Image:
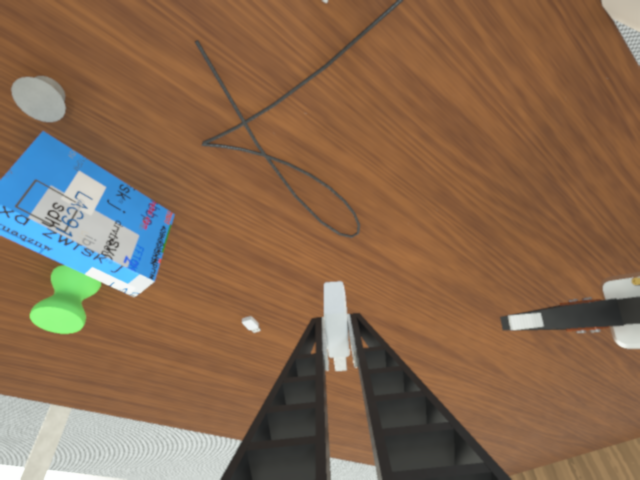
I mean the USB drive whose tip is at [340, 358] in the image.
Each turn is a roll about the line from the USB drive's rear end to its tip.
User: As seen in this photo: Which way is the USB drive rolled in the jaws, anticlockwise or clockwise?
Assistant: Clockwise
